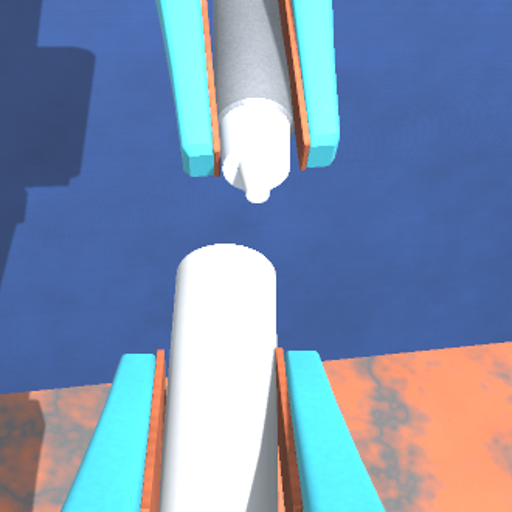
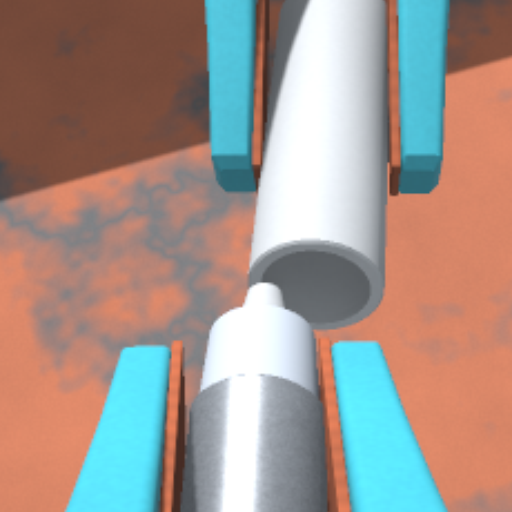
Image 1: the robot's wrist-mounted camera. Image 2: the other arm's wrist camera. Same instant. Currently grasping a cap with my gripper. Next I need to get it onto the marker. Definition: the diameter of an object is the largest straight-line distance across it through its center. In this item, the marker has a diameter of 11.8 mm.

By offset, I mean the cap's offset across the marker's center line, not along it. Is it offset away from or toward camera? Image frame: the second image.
Away

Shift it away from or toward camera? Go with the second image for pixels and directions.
Toward

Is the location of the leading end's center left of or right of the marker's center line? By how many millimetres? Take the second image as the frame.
right, 5.4 mm

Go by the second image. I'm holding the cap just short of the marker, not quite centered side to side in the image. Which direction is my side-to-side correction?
Leftward.

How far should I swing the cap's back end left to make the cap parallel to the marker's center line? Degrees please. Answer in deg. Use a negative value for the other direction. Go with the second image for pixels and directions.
2

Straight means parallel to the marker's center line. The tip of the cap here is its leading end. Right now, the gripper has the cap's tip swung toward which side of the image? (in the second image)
Left
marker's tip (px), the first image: [257, 195]
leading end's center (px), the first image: [226, 275]
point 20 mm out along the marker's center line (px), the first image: [263, 299]
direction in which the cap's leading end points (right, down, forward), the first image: [0.01, -0.65, 0.76]
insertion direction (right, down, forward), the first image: [-0.03, -0.65, 0.76]
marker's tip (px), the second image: [264, 294]
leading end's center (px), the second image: [315, 287]
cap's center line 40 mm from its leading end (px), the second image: [332, 54]
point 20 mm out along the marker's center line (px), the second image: [271, 157]
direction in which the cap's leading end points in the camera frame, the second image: [-0.09, 0.63, -0.77]
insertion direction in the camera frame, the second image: [-0.05, 0.63, -0.77]
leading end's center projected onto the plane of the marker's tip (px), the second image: [314, 349]
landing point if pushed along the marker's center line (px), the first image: [225, 233]

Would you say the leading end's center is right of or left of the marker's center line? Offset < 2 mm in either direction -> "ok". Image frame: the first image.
left
